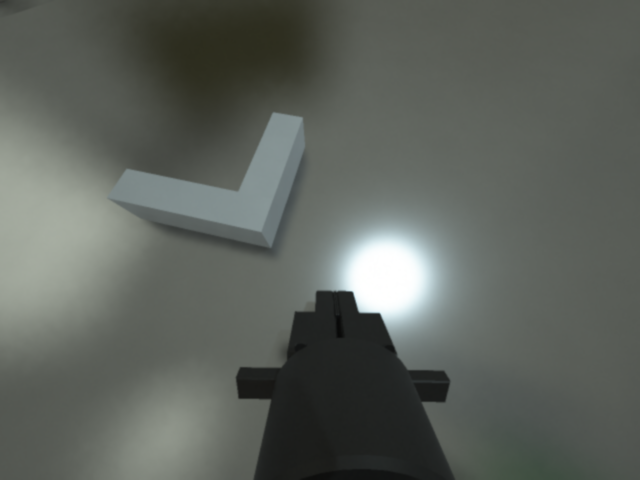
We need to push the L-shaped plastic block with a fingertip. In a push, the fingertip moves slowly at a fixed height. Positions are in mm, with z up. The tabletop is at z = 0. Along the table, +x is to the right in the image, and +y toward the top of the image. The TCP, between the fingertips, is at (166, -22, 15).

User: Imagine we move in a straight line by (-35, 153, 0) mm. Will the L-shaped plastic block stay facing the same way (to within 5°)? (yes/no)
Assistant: no

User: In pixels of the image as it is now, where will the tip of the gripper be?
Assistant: (293, 135)

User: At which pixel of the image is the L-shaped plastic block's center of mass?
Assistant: (234, 190)

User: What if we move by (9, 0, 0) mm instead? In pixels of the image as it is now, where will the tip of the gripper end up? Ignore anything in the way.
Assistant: (347, 305)

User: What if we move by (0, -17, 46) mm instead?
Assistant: (341, 335)

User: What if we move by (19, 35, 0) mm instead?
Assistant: (358, 256)

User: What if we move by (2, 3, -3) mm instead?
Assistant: (336, 301)

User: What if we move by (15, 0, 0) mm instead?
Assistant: (356, 305)

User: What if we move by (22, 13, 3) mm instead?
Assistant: (365, 285)
